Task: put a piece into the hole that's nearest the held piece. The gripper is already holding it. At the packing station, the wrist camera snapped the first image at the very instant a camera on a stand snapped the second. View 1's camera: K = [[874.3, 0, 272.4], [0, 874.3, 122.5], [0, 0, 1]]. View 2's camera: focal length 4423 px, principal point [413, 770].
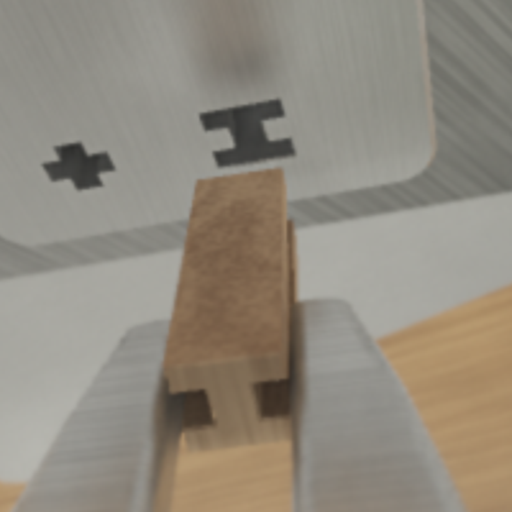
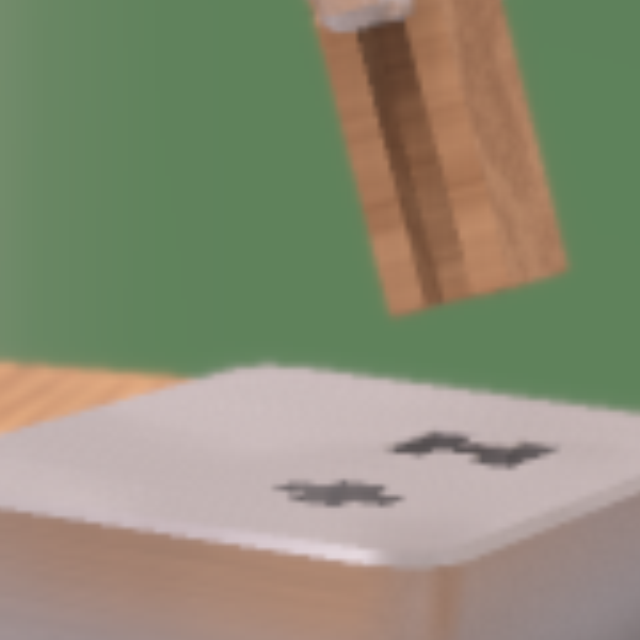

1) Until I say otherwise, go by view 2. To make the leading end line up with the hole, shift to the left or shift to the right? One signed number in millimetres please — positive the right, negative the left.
0
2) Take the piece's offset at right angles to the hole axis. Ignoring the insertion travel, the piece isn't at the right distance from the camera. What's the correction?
Move it farther from the camera.
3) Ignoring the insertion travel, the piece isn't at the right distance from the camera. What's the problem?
It's too close to the camera.
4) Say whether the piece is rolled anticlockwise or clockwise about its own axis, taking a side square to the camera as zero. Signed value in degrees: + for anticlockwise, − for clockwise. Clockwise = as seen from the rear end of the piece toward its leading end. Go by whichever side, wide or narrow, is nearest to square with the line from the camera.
-27
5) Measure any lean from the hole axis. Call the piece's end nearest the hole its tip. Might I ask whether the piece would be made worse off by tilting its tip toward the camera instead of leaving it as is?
Yes
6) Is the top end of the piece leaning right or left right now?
Left
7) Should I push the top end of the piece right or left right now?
Right
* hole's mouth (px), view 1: [248, 135]
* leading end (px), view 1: [247, 209]
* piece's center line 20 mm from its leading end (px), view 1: [239, 317]
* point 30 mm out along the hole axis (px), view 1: [260, 342]
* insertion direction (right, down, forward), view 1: [-0.06, -0.71, 0.70]
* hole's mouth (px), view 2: [471, 448]
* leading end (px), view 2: [480, 294]
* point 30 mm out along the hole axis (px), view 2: [495, 48]
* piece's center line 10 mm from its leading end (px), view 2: [447, 163]
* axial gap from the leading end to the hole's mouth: 12 mm
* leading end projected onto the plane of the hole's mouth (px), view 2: [470, 449]
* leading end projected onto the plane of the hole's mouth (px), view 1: [243, 138]
